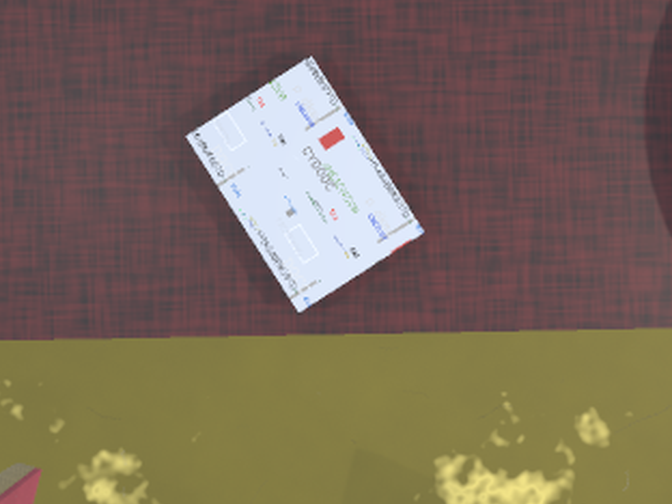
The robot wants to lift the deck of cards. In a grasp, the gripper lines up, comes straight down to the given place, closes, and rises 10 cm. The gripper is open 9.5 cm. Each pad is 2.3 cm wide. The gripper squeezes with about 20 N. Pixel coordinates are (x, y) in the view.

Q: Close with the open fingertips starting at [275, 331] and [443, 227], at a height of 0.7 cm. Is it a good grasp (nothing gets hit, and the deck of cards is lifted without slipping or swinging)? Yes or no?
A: Yes
